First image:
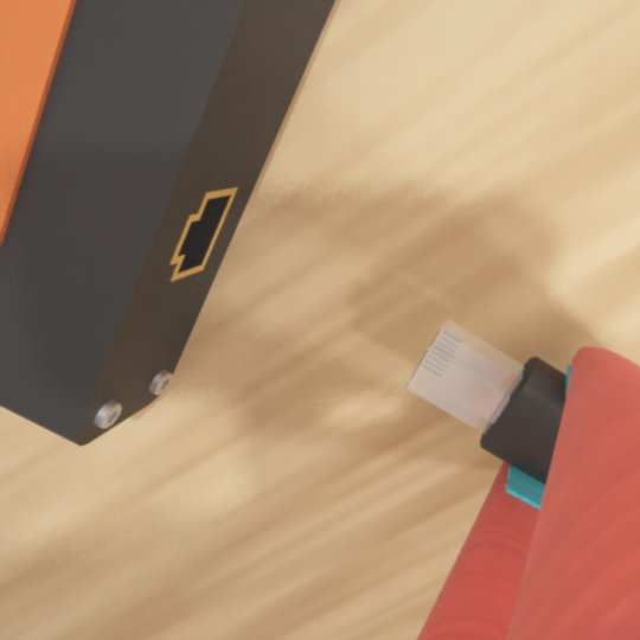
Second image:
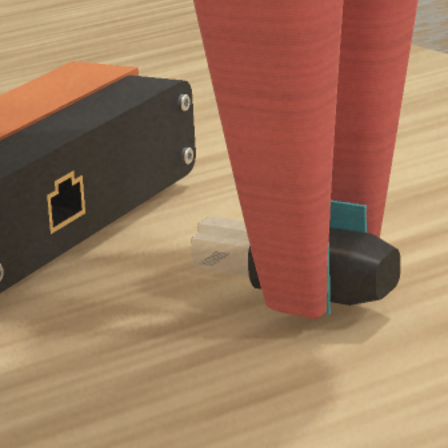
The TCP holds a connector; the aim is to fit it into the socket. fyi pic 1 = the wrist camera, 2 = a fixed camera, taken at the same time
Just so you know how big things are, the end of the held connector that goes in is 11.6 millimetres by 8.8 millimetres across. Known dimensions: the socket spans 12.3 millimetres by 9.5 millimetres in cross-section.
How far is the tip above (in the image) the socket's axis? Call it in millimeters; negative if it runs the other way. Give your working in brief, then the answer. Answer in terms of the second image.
Tip at [204, 242], socket at [66, 204]
Gap along the axis ≈ 35.8 mm
Pushed straight in, it lands at [67, 220]
Its miss has a component of 16.0 px toward the bottom of the picture
Scale that way ≈ 4.32 px/mm
Offset = 16.0 / 4.32 = 3.7 mm
=> -3.7
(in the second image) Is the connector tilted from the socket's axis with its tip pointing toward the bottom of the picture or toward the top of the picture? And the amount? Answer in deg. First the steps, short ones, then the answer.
Tip at [204, 242]
30 mm back along its center line: [331, 264]
If it were straight, that would be at [332, 263]
The difference has a component of 0.7 px toward the bottom of the picture
At about 4.82 px/mm, that's 0.7 / 4.82 = 0.1 mm
Its rear end leans asin(0.1 / 30) = 0° that way
=> 0°
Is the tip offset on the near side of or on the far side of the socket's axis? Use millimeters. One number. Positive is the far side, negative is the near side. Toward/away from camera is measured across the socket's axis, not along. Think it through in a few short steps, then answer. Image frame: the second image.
The second image: tip at [204, 242], socket at [66, 204]
The first image: tip at [426, 352], socket at [204, 233]
Let g be the gap along the axis, d the offset away from the second image's camera, and s the offset downward in the second image
s ≈ 3.7 mm
In the second image it looks 31.0 mm out along the axis: 0.84 g + 0.54 d = 31.0
In the first image it looks -1.5 mm across the axis (down is positive): -1.0 d + 0.05 s = -1.5
Solving: g = 35.8 mm, d = 1.7 mm
=> +1.7
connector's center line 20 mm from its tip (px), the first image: [530, 415]
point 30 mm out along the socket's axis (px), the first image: [387, 340]
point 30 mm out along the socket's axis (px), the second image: [180, 222]
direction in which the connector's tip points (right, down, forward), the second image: [-0.80, -0.11, 0.60]
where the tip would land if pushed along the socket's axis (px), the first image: [217, 229]
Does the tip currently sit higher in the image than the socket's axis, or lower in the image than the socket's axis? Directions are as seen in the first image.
higher
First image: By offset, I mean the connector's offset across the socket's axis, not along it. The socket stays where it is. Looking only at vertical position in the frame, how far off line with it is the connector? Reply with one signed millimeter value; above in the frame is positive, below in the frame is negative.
+1.5 mm
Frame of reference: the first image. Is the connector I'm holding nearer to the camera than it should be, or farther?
It's farther than it should be.
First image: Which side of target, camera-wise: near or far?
Far.
